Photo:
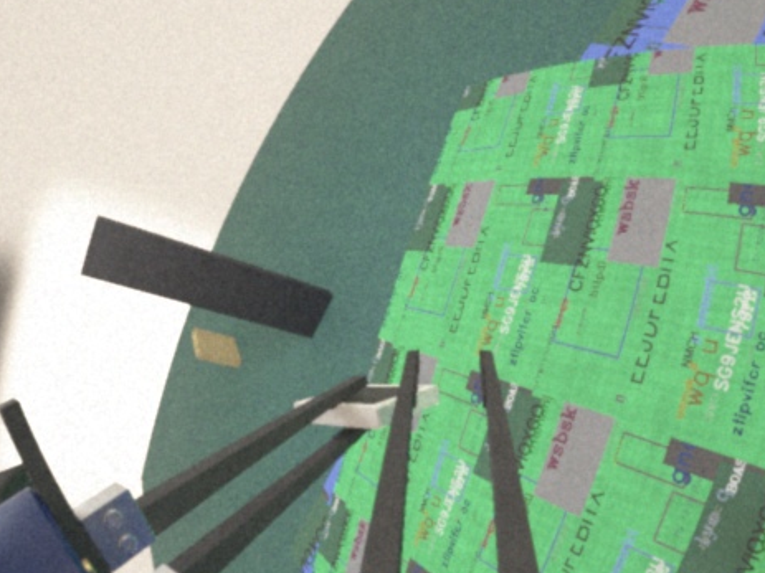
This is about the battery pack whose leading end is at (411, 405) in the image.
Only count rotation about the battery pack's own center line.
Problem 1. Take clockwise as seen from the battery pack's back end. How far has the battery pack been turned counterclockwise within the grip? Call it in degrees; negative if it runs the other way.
13

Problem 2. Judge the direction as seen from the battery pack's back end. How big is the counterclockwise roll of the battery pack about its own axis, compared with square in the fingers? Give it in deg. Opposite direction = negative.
13

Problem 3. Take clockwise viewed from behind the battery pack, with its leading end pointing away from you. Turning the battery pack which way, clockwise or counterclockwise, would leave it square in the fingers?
Clockwise

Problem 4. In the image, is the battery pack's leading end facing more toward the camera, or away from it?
Toward
